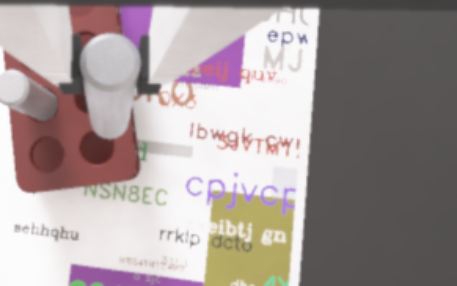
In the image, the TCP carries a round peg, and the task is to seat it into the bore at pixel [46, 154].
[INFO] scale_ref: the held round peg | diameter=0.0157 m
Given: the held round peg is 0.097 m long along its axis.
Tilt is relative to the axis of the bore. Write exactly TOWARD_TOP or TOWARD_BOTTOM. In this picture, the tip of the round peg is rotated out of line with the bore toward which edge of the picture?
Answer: TOWARD_BOTTOM
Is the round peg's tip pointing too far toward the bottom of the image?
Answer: Yes
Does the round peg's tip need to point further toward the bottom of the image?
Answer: No
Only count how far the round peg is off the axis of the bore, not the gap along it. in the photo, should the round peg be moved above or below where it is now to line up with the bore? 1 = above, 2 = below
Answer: 2
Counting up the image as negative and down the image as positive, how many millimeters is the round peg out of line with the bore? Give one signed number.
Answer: -12.1 mm
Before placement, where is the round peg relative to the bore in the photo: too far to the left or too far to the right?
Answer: It's too far to the right.
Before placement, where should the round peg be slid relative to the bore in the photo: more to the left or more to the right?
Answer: It should be slid more to the left.
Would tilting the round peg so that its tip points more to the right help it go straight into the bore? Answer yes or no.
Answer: yes
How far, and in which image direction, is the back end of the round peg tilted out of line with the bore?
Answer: 6° to the right
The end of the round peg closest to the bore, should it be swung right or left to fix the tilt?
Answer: It should be swung right.
